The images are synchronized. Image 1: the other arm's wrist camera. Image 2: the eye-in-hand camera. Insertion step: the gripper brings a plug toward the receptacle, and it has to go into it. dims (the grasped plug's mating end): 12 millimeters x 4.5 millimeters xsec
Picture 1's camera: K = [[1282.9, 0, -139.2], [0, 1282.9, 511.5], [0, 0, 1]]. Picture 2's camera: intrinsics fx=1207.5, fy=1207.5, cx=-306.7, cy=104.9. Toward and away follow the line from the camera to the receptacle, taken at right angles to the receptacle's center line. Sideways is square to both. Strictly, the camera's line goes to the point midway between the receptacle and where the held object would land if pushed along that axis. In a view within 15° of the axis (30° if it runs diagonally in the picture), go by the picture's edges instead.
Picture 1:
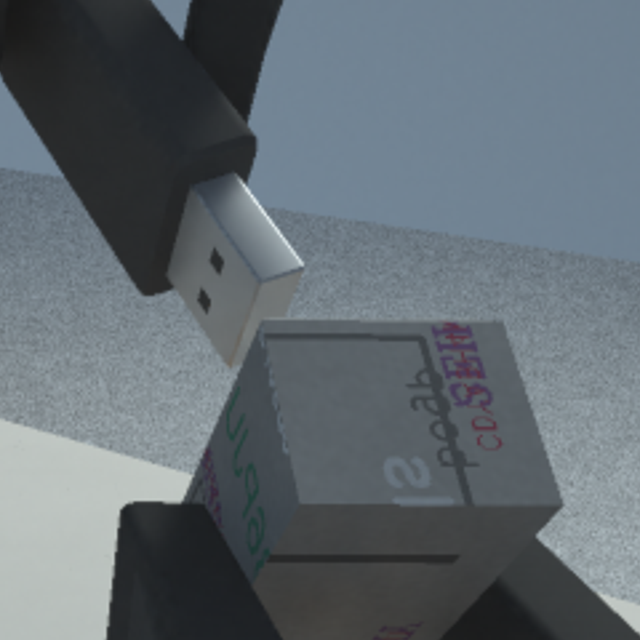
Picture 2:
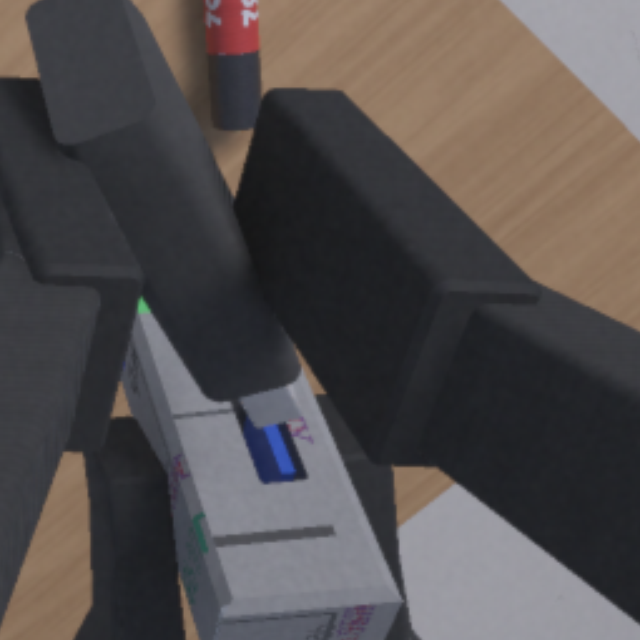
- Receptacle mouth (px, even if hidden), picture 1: [316, 457]
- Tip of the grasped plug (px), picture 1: [265, 320]
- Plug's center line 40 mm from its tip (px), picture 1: [64, 33]
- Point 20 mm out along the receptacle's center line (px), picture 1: [275, 271]
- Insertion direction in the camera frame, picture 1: [0.00, 0.86, -0.51]
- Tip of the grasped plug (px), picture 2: [261, 370]
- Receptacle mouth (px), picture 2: [264, 429]
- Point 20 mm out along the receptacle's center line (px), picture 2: [289, 322]
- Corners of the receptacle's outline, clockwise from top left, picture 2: [222, 382], [268, 377], [309, 479], [260, 484]
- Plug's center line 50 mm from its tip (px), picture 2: [86, 57]
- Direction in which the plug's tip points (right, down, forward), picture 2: [0.54, 0.60, 0.59]
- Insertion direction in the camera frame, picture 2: [0.20, 0.70, 0.68]
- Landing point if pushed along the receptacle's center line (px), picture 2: [246, 439]
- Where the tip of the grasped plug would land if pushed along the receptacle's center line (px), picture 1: [293, 450]
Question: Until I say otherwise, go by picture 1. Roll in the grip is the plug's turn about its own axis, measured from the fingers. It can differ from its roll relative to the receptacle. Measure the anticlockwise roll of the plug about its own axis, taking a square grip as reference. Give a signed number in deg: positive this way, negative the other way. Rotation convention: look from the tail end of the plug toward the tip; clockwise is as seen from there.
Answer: 0
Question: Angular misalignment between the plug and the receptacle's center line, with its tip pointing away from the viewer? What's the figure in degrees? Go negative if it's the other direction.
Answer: +9
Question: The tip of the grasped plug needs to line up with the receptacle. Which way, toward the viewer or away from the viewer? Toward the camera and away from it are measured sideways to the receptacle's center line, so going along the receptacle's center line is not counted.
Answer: Away
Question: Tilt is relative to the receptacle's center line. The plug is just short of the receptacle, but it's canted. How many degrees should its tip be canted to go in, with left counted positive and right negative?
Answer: +19°
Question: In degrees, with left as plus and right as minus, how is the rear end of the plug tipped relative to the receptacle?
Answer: +19°
